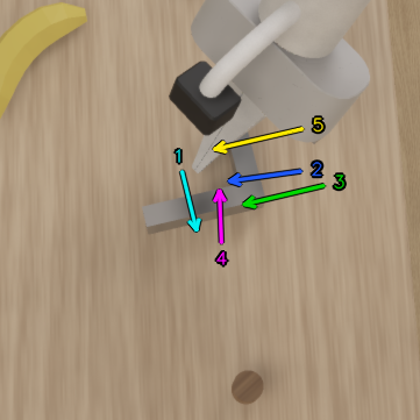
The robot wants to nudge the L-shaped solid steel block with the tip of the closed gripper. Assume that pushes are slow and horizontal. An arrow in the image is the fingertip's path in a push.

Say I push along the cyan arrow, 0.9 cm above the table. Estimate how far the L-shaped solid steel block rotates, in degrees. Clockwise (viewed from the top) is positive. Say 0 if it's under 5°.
-19
